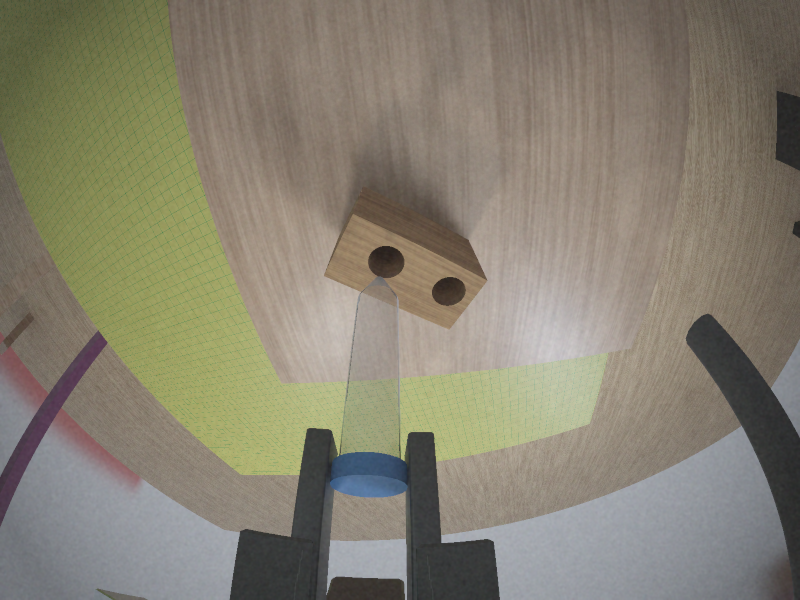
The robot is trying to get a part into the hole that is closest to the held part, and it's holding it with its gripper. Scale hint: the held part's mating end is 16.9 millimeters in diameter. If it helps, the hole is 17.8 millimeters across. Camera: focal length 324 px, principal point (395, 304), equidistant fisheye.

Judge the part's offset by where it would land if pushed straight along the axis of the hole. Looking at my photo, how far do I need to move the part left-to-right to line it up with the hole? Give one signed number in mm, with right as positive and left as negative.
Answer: +2.6 mm
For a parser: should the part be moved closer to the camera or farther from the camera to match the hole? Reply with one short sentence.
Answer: It should be moved closer to the camera.
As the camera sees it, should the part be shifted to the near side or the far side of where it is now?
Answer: the near side
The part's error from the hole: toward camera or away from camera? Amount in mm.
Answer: Away from camera, 1.3 mm.
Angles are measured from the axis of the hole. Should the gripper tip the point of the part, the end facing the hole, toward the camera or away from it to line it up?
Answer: Away from it
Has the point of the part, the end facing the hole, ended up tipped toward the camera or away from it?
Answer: Toward the camera
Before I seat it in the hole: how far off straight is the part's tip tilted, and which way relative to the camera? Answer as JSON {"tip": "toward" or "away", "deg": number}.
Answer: {"tip": "toward", "deg": 5}
